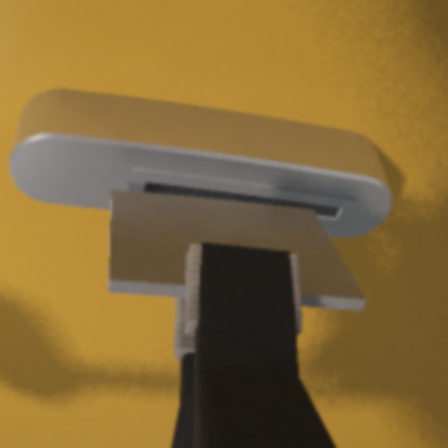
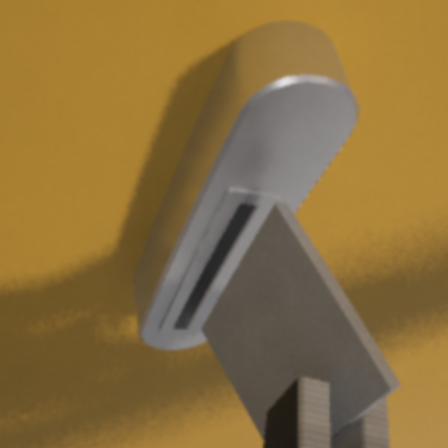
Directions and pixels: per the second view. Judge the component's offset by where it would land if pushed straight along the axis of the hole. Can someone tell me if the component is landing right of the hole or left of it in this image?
It's landing right of it.

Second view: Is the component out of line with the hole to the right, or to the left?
right

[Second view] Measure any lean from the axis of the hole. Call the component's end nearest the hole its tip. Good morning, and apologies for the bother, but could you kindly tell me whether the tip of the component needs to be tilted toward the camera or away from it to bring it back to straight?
Away

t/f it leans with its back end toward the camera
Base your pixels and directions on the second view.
false

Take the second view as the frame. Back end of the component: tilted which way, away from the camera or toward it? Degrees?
Away from the camera, 9°

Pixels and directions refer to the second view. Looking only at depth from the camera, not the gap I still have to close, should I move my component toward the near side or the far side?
Toward the far side.

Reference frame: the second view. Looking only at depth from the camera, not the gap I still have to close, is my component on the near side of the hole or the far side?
It's on the near side.

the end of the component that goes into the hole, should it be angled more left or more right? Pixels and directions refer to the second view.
right
